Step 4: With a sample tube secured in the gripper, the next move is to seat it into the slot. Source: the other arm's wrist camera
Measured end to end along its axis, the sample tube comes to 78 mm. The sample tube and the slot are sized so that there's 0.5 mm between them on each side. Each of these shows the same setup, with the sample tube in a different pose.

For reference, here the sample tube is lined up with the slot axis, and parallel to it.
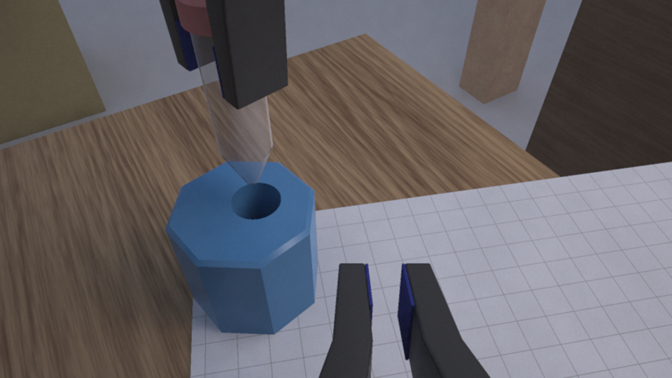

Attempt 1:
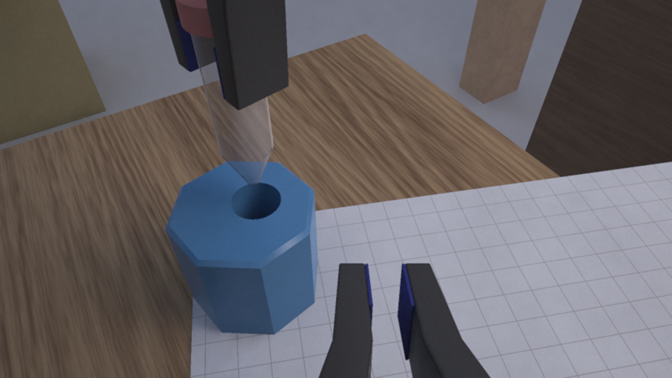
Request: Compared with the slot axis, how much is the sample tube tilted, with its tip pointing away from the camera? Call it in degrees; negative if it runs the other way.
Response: 0
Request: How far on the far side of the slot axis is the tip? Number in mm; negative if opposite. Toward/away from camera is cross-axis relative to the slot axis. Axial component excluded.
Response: 0
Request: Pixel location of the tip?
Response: [253, 180]
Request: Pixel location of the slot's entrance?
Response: [255, 200]
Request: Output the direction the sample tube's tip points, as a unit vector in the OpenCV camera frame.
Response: [0.02, 0.69, 0.73]

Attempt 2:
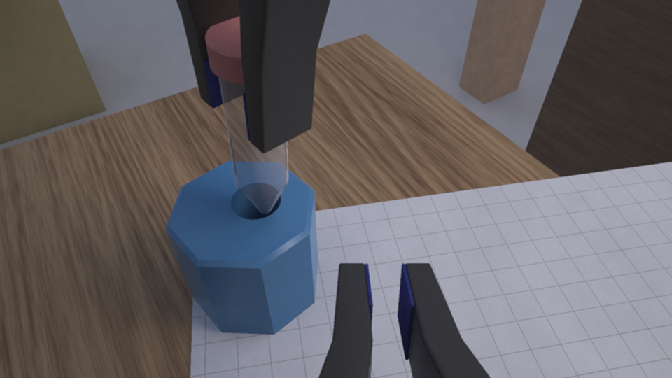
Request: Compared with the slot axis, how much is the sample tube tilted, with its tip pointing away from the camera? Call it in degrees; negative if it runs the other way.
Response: 2
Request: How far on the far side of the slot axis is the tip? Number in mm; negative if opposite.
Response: -7
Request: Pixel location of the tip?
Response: [265, 208]
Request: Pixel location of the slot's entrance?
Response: [255, 200]
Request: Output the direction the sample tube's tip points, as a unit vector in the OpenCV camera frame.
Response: [-0.04, 0.67, 0.74]

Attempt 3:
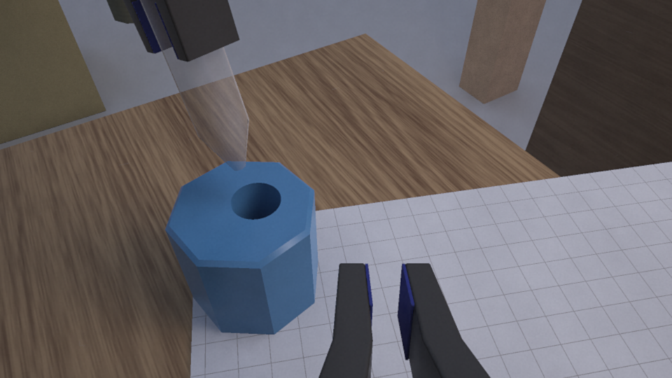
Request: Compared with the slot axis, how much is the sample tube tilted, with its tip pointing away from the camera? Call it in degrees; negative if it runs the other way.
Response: -16
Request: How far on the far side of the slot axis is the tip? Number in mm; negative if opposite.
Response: 4
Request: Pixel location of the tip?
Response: [239, 167]
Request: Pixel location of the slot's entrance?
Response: [255, 200]
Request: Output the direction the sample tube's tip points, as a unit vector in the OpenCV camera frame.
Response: [0.23, 0.81, 0.54]
